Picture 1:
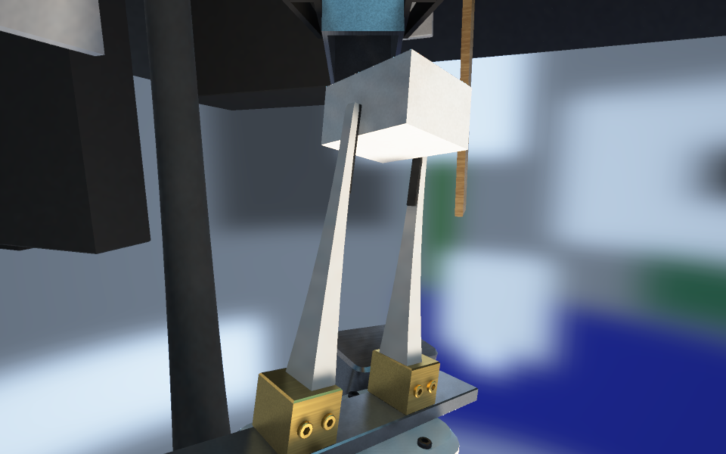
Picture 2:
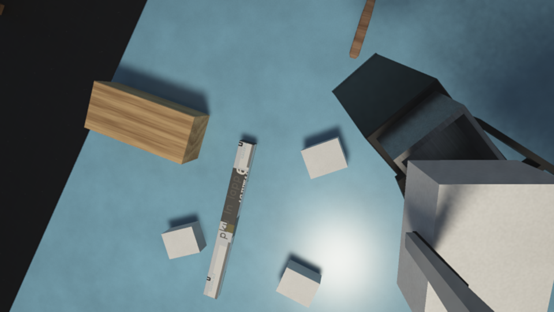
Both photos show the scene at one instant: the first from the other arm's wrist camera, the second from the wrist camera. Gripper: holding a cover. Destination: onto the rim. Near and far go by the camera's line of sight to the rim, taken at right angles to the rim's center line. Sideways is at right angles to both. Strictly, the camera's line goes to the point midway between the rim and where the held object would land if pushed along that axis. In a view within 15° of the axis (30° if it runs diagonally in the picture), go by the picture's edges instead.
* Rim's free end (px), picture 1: (363, 62)
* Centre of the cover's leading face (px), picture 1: (396, 86)
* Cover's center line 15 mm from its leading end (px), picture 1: (393, 129)
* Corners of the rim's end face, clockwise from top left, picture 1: (321, 30), (404, 30), (394, 86), (331, 86)
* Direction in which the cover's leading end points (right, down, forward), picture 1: [0.08, -1.00, 0.05]
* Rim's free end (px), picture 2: (459, 171)
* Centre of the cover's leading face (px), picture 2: (453, 224)
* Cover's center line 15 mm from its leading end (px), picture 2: (480, 249)
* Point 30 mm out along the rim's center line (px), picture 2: (515, 221)
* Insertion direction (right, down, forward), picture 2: [0.00, -0.36, 0.93]
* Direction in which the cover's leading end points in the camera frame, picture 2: [-0.01, -0.25, 0.97]
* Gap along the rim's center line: 12 mm
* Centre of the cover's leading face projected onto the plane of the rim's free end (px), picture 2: (437, 204)
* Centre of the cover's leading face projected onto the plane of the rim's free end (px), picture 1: (396, 53)
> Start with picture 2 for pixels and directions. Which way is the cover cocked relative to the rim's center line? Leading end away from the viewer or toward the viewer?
Away
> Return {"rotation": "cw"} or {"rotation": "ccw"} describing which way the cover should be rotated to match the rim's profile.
{"rotation": "ccw"}
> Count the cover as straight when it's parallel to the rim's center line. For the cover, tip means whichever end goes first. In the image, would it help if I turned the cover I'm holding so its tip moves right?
Yes
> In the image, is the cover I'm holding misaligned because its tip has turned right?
No
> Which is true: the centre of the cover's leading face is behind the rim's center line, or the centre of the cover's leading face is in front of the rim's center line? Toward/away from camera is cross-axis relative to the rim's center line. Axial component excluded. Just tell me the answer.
Behind
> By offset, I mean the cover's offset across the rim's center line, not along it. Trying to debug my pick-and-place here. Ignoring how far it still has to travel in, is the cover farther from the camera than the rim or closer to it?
Farther
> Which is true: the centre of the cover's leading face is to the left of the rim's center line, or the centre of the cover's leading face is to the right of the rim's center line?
Left
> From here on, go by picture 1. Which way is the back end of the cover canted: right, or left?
It's canted left.
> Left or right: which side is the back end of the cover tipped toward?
Left
